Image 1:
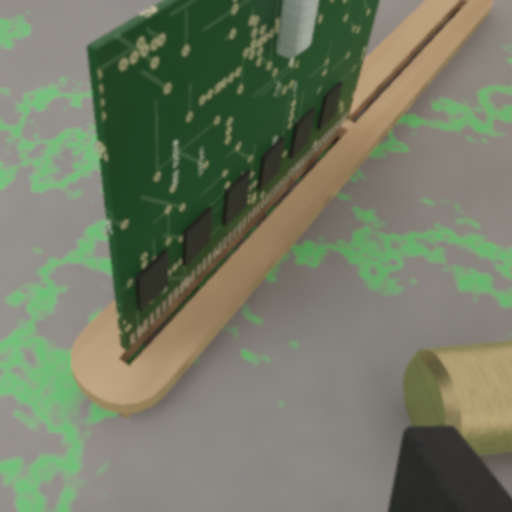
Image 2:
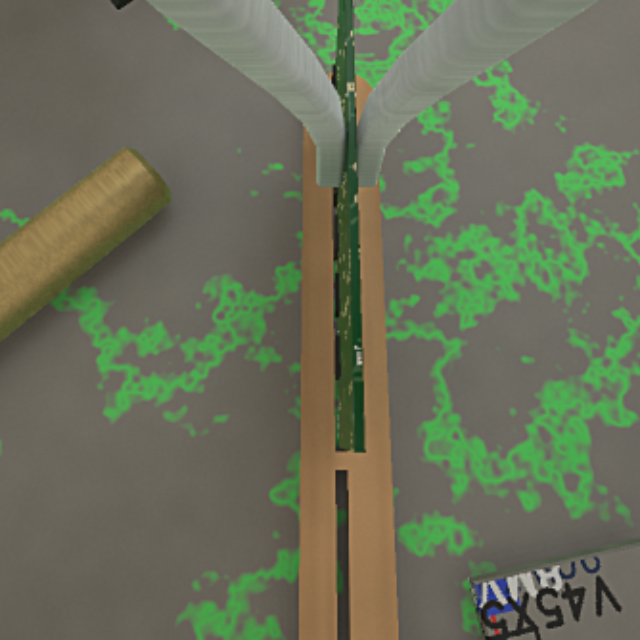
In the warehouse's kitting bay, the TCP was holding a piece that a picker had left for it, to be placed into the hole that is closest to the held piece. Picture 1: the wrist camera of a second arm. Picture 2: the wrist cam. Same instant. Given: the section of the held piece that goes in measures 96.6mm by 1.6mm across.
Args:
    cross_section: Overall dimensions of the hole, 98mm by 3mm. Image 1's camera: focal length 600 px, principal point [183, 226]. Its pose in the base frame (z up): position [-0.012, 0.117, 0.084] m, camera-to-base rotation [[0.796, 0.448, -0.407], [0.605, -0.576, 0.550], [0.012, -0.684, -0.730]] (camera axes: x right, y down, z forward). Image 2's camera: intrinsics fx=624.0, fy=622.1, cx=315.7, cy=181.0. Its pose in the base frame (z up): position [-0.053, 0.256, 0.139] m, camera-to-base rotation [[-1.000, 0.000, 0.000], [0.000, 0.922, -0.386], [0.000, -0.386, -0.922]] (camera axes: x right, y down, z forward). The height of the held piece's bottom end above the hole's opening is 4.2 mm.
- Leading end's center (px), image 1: [255, 212]
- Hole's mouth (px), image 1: [254, 223]
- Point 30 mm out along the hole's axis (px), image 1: [268, 126]
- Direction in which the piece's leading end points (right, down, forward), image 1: [-0.02, 0.68, 0.73]
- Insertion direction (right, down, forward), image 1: [-0.01, 0.68, 0.73]
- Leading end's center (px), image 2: [339, 249]
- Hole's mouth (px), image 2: [338, 254]
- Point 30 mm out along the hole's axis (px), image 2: [342, 217]
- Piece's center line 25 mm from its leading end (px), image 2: [342, 218]
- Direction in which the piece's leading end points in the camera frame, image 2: [0.00, 0.38, 0.92]
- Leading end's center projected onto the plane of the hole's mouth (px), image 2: [338, 253]
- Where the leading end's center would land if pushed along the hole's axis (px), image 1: [253, 224]

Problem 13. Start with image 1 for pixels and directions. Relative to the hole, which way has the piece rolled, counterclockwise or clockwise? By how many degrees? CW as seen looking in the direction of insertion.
0°

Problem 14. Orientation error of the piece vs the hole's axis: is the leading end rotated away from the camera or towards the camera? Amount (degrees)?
0°

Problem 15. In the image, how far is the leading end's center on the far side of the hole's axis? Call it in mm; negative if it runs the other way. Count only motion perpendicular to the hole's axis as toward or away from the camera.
-0.2

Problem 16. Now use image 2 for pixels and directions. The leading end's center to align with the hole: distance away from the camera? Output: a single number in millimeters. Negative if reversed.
-0.3
